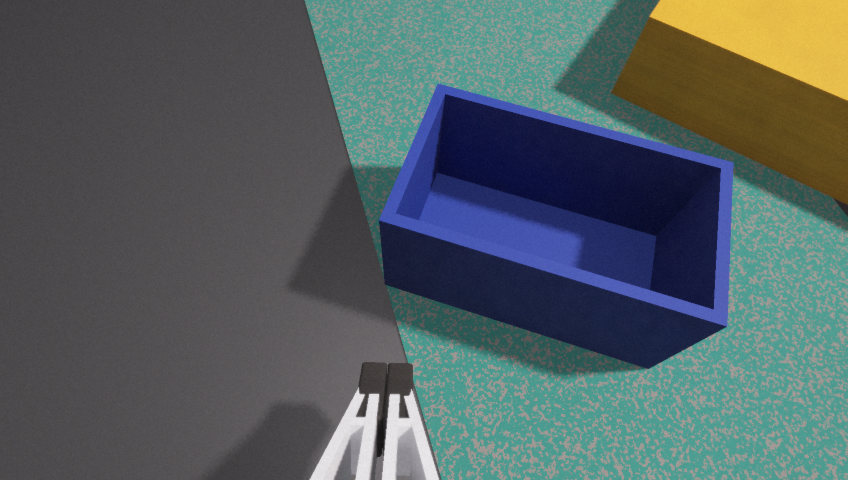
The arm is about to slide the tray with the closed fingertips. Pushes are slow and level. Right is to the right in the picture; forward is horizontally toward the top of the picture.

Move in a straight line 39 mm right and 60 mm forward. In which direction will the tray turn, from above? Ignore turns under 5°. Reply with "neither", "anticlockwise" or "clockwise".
clockwise

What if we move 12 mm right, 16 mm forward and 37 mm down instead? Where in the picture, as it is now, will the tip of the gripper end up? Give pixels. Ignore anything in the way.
(425, 358)

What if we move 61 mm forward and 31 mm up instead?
(391, 139)

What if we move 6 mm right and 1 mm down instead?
(408, 381)

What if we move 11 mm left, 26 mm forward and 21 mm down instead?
(360, 317)
